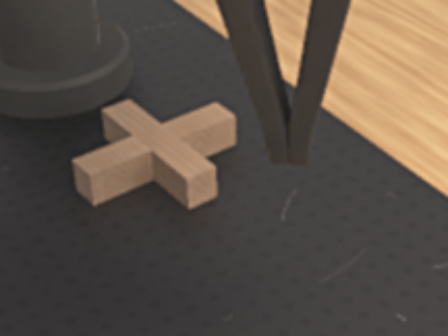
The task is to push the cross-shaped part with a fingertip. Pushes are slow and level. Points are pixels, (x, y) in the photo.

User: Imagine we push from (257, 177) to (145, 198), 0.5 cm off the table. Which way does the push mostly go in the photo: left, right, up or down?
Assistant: left

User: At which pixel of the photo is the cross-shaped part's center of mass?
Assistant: (157, 151)

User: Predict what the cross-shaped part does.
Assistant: It slides, and turns clockwise by about 45° (seen from above).
